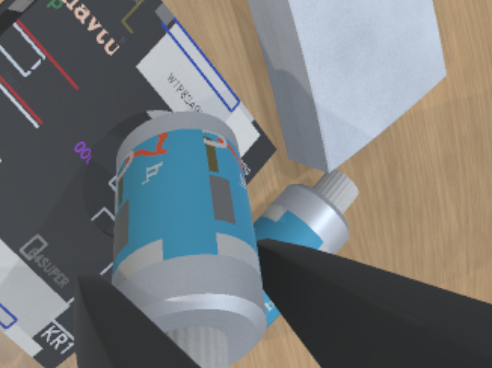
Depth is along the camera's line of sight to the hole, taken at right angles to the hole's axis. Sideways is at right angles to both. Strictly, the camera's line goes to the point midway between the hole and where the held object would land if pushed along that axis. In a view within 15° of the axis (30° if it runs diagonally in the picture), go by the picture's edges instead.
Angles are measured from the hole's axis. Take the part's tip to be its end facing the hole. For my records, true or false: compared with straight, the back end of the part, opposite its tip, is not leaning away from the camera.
True

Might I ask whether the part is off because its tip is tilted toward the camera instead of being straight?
No

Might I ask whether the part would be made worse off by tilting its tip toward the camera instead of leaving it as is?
No

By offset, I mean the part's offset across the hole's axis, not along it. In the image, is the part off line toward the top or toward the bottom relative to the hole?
Toward the top

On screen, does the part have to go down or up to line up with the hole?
Down

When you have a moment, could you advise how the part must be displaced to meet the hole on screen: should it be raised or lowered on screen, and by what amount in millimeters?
Lowered, 9.0 mm

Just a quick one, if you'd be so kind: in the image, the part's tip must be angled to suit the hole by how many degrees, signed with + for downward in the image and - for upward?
+34°
